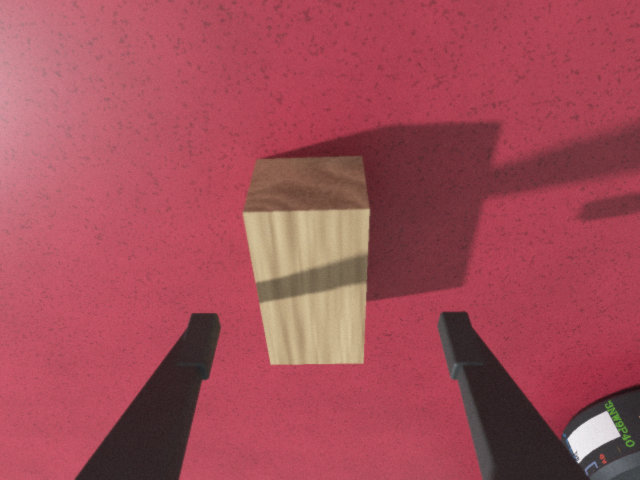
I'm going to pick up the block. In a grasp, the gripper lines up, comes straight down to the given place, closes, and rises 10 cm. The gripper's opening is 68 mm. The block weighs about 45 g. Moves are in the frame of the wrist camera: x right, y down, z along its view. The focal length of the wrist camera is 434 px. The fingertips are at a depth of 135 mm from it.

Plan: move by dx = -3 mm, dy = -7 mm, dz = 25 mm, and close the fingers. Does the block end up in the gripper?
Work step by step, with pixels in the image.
Open fingertips: [226, 288] and [410, 287]
Their height above the table: 15 mm
Way in: clear.
The fingers overlap it by 16 mm from their tips.
Width at the pads: 34 mm
Once gripped, the pads press on it head-on.
Weight: about 45 g
Center of mass: [313, 267], 11 mm horizontally from the middle of where it's gripped
The pads can hold that.
Answer: Yes.
